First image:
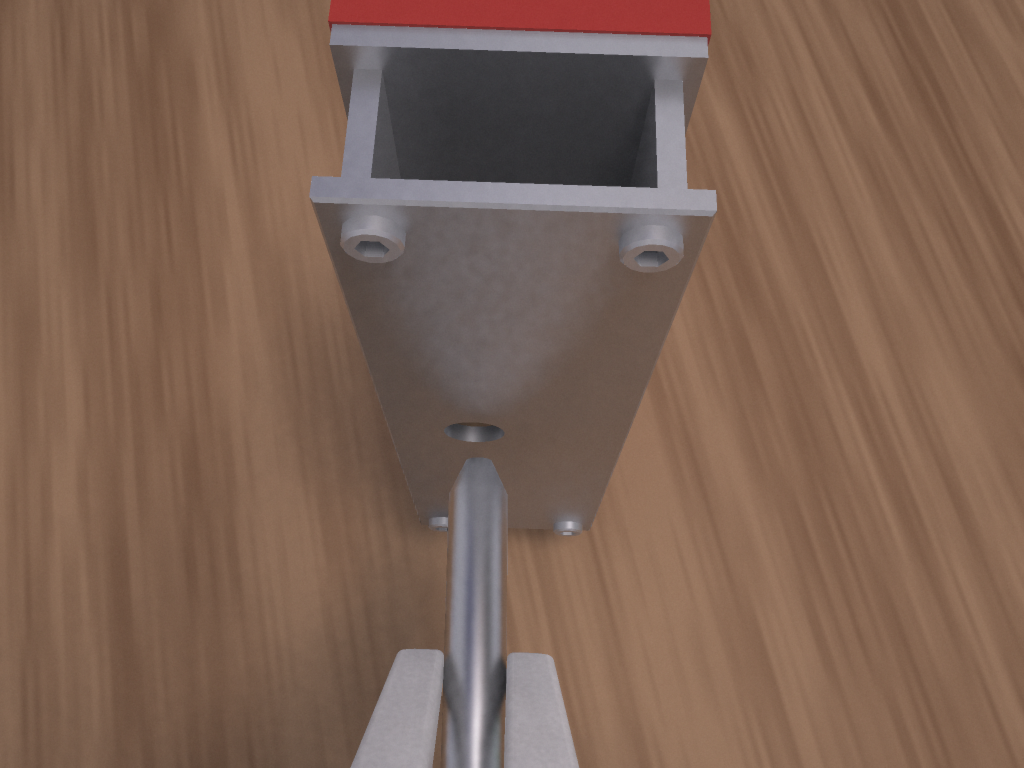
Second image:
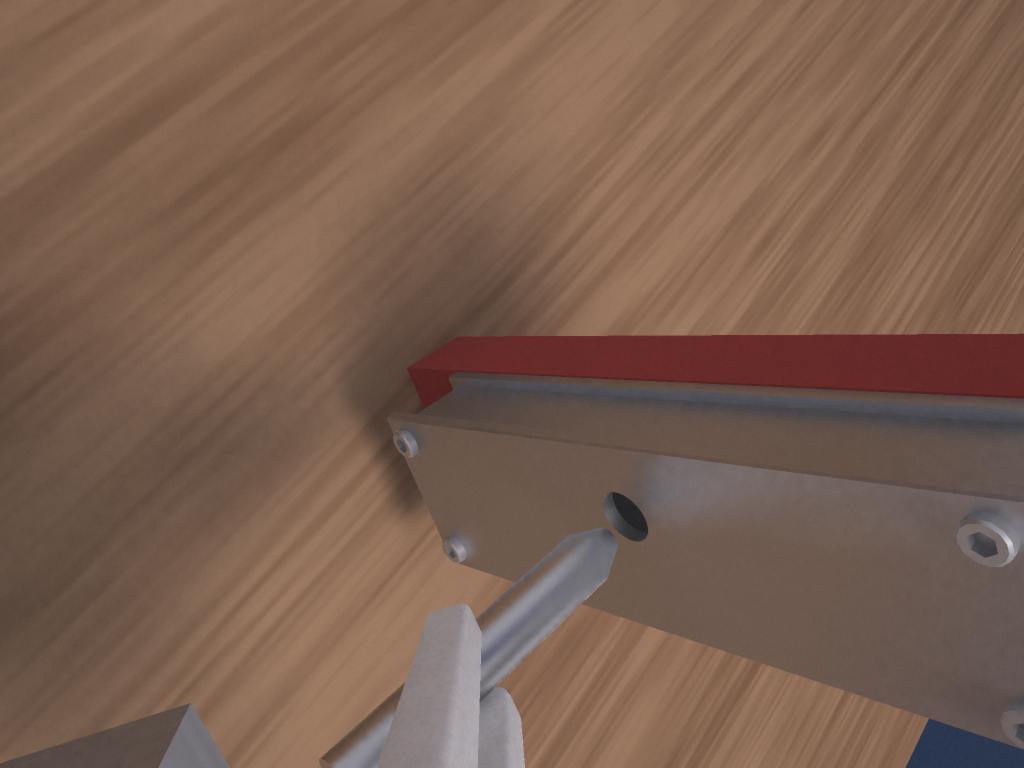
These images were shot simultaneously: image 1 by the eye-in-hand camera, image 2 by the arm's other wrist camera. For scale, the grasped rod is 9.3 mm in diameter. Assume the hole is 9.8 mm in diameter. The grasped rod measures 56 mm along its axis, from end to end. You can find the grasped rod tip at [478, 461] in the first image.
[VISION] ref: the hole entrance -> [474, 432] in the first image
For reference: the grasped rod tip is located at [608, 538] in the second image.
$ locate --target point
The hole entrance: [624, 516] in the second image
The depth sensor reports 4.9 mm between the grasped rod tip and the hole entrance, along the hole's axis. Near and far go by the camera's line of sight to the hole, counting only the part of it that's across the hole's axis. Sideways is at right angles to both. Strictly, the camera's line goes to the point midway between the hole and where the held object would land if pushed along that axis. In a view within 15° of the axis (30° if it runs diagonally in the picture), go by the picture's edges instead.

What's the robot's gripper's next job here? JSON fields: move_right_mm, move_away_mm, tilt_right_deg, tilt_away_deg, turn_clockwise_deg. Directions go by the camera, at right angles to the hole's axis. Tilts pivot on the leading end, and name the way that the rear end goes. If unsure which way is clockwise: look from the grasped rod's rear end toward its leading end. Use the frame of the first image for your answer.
{"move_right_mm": -1.0, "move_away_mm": 0.1, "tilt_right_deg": -2, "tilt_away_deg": 0, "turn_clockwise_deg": 0}

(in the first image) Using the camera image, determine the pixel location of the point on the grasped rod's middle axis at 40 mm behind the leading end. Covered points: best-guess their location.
[474, 727]

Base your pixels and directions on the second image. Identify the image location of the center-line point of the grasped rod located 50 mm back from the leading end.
[376, 753]

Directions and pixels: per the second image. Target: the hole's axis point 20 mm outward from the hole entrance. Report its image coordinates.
[543, 587]

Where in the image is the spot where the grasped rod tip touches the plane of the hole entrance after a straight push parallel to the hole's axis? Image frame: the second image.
[626, 521]

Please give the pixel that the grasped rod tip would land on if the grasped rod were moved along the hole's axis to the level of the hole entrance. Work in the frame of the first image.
[480, 432]
